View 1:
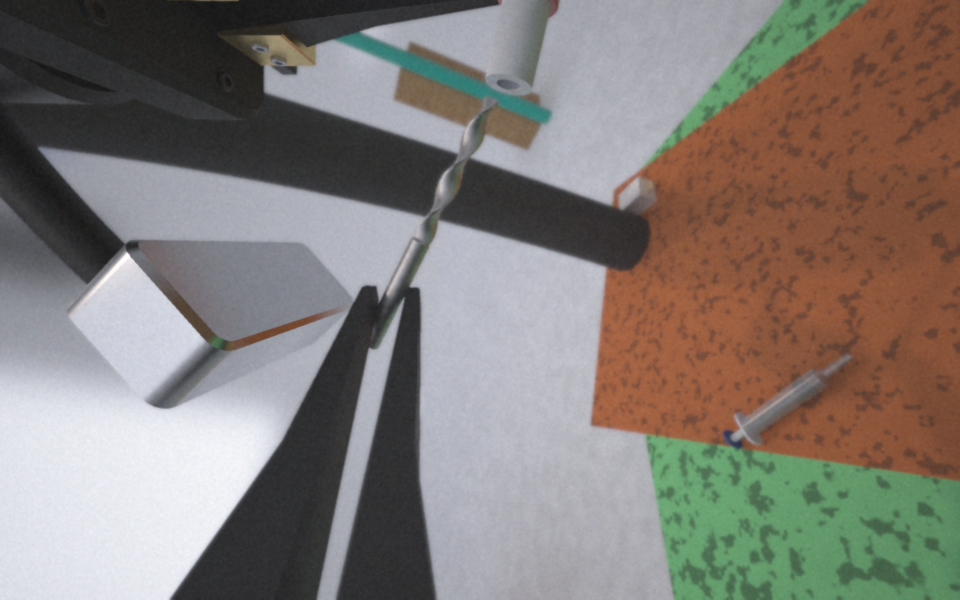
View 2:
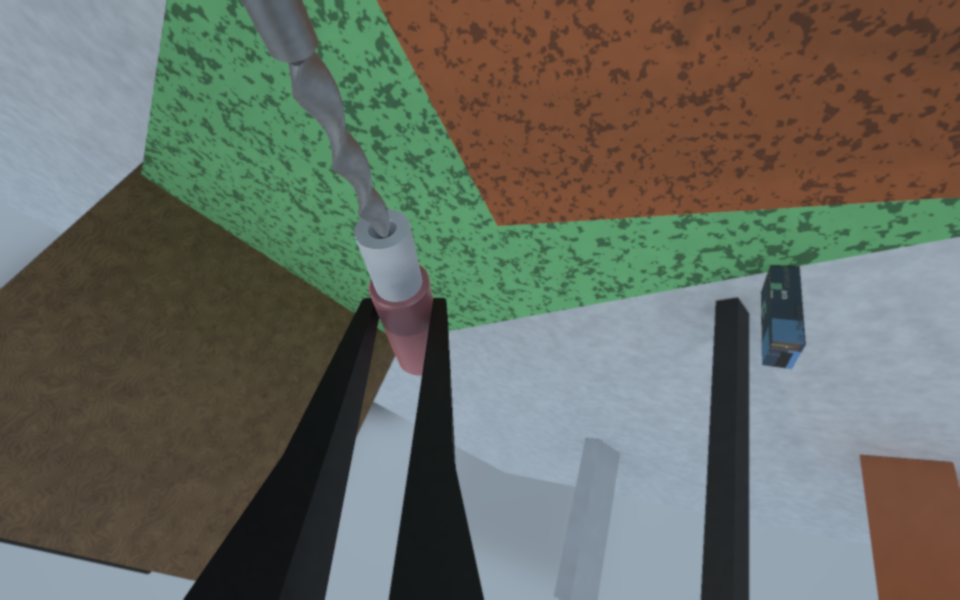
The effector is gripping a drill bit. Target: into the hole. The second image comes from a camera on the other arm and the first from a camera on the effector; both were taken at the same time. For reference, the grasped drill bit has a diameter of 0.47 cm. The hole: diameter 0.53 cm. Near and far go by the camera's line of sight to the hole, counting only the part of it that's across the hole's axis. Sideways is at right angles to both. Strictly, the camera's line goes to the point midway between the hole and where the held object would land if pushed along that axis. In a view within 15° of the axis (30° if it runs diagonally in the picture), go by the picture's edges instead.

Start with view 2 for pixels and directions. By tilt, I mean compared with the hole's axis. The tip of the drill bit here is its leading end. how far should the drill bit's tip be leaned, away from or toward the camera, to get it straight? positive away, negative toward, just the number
-15°
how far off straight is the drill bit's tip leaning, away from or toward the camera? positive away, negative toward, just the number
+15°
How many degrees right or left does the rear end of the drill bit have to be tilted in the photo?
4° right.
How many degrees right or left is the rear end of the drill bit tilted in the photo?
4° left.
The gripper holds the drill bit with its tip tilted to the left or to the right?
The tip is tilted to the right.
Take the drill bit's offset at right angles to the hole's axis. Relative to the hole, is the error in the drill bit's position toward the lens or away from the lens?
Toward the lens
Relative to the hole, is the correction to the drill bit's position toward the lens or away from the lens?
Away from the lens
